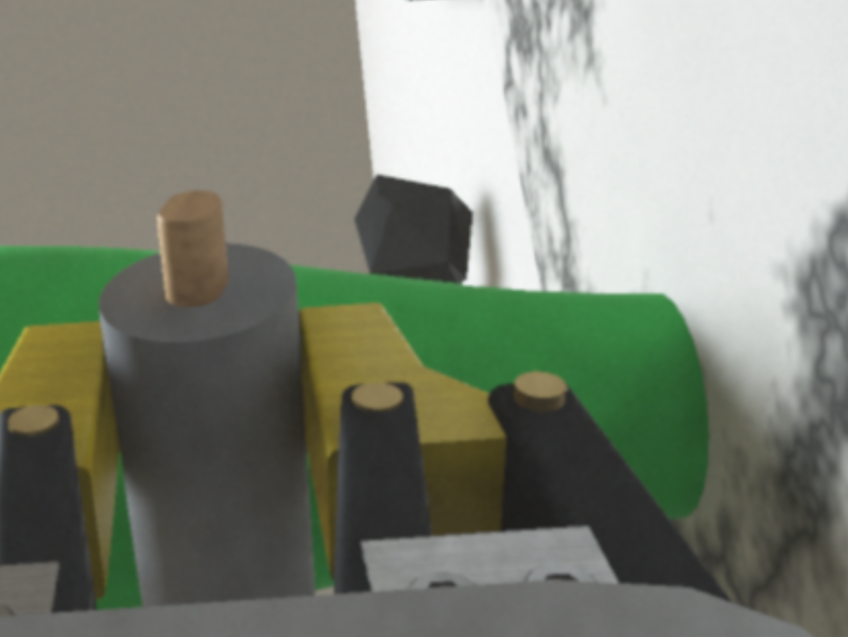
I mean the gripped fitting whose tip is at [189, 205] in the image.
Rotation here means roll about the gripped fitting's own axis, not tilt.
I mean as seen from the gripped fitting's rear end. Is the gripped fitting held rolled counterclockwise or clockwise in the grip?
counterclockwise
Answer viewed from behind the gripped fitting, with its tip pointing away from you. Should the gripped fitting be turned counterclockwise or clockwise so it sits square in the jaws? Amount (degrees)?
16° clockwise
